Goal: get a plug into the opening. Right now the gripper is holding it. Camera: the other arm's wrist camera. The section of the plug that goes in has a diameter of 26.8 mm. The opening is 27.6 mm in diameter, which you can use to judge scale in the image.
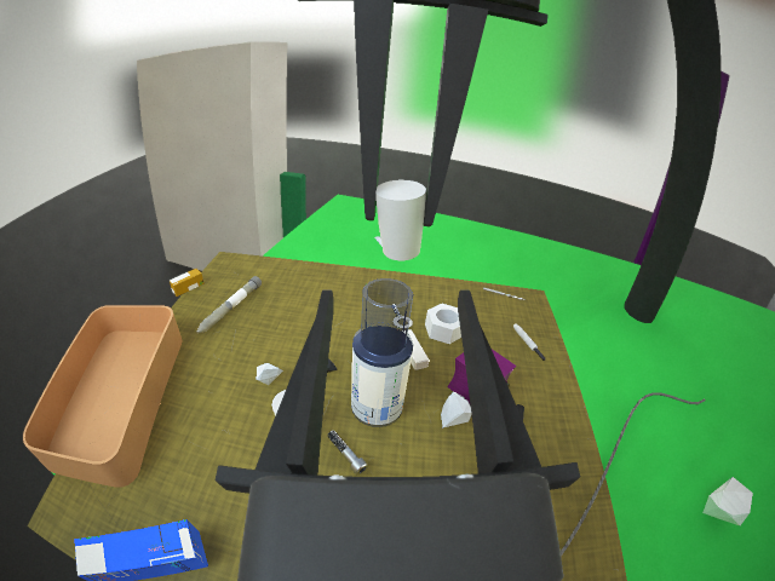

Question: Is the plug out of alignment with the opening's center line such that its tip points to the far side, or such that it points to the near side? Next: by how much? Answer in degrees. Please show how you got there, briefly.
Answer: If it were straight, the plug would be seen about 61° from end-on
It's seen about 57° from end-on
Its top leans 61 - 57 = 4° to the near side, so its tip points to the far side
So: far side, 4°
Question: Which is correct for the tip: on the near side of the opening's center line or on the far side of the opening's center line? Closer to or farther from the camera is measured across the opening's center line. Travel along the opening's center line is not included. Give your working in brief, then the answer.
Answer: Tip at (401, 250), opening at (388, 292)
Gap along the axis ≈ 29.9 mm
Pushed straight in, it lands at (397, 289)
Its miss has a component of 3.4 px to the far side
Scale that way ≈ 0.88 px/mm
Offset = 3.4 / 0.88 = 3.9 mm
So: far side
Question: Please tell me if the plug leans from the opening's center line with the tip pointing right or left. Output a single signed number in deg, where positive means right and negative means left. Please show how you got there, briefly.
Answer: Tip at (401, 250)
30 mm back along its center line: (400, 206)
If it were straight, that would be at (406, 205)
The difference has a component of 5.5 px left
At about 1.74 px/mm, that's 5.5 / 1.74 = 3.2 mm
Its top leans asin(3.2 / 30) = 6° that way, so its tip points right
So: 6
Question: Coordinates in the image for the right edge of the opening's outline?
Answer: (409, 294)
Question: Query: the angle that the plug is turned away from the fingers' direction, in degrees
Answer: 12°
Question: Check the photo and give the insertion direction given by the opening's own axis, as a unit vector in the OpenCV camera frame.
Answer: [-0.08, 0.81, 0.58]
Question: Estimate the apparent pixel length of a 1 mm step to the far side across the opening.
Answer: 0.9
